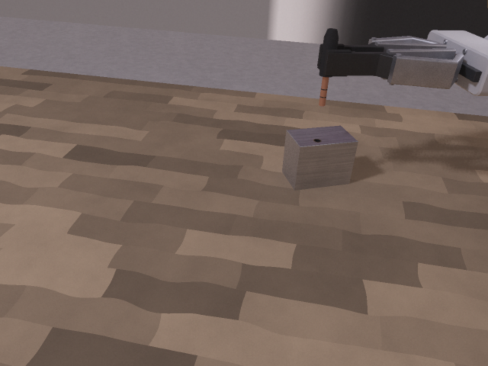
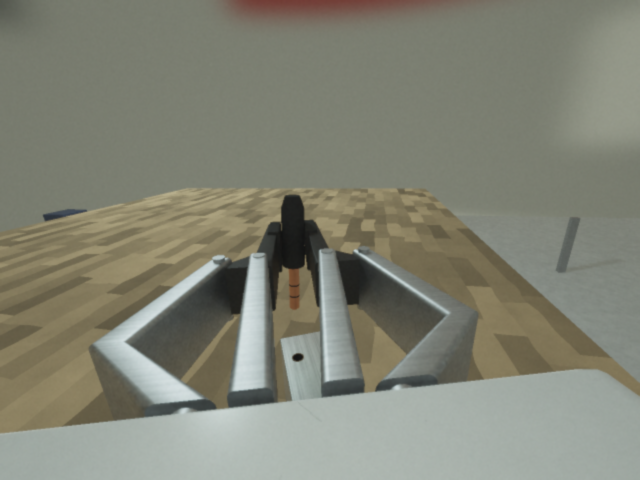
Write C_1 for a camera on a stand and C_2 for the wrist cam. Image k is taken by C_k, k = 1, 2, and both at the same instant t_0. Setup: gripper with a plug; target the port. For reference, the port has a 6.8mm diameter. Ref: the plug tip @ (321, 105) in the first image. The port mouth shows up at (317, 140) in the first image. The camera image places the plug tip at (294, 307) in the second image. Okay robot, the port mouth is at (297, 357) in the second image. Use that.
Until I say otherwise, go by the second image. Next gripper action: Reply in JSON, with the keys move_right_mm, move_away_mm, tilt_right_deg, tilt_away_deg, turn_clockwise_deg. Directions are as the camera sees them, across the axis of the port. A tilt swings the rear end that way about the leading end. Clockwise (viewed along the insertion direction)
{"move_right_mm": 0.0, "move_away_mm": -0.8, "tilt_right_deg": -2, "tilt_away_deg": 0, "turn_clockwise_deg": 0}
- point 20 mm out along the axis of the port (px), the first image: (320, 122)
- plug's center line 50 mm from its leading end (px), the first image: (329, 53)
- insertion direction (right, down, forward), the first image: [-0.04, 0.84, 0.54]
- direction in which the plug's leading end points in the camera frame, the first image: [-0.04, 0.86, 0.51]
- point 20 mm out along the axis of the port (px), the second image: (296, 332)
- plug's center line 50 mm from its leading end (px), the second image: (293, 232)
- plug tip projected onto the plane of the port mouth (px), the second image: (297, 356)
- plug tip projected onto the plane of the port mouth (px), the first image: (316, 140)
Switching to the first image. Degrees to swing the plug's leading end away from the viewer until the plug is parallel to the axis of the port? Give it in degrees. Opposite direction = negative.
+2
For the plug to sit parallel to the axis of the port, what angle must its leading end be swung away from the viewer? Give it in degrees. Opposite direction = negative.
+2
